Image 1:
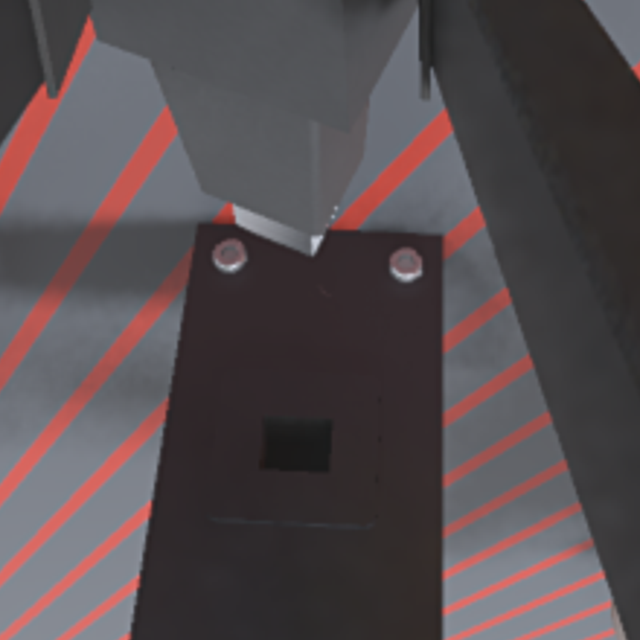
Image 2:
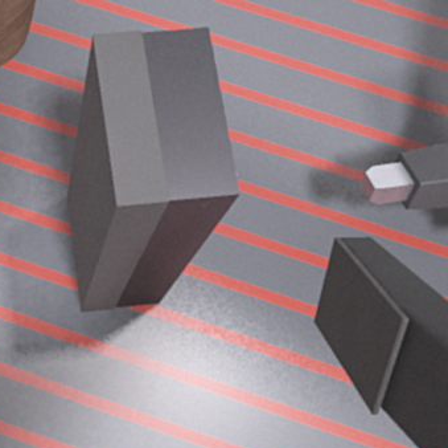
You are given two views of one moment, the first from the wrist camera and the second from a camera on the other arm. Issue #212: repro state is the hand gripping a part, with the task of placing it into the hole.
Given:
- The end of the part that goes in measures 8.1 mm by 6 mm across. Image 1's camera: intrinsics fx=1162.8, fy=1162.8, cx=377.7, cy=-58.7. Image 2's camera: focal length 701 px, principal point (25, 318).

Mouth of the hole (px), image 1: (296, 443)
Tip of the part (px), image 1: (290, 223)
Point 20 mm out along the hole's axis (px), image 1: (293, 377)
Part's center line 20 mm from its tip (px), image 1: (274, 105)
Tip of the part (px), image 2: (367, 186)
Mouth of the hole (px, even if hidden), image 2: (176, 201)
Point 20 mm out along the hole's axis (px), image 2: (251, 194)
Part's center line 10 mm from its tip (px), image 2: (404, 181)
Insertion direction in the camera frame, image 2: [-0.99, 0.10, -0.03]
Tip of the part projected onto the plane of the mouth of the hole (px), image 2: (175, 204)
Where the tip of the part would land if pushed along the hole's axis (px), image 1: (298, 431)

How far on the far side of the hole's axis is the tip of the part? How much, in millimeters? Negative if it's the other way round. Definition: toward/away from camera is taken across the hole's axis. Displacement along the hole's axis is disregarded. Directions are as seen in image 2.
1

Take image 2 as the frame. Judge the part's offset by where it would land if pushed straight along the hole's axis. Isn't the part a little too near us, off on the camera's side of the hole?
No

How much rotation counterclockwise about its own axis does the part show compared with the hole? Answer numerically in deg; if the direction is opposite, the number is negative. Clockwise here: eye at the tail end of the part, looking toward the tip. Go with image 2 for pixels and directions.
-22

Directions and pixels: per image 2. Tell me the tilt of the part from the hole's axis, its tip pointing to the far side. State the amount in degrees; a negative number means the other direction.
0

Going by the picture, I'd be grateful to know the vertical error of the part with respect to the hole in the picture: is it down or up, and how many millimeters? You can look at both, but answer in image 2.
Down, 1 mm

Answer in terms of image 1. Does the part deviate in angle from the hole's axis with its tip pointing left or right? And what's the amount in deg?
3° right
